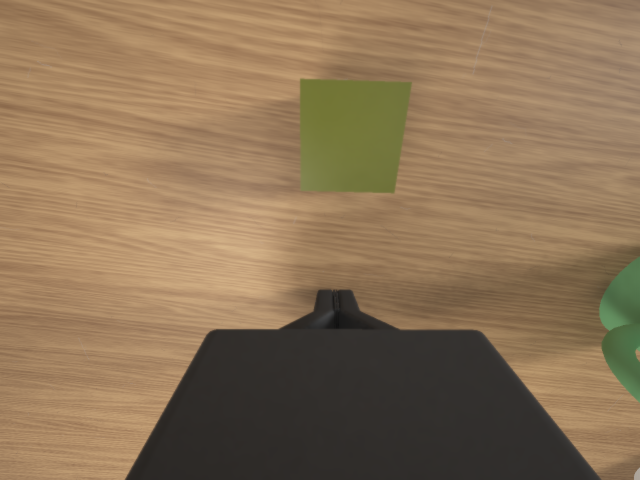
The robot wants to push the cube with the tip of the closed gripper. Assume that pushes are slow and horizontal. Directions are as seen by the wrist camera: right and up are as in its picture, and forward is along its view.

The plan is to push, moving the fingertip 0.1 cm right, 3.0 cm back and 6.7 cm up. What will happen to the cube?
It slides along with almost no turn.

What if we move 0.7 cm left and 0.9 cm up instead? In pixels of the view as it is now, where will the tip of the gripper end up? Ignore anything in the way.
[322, 285]
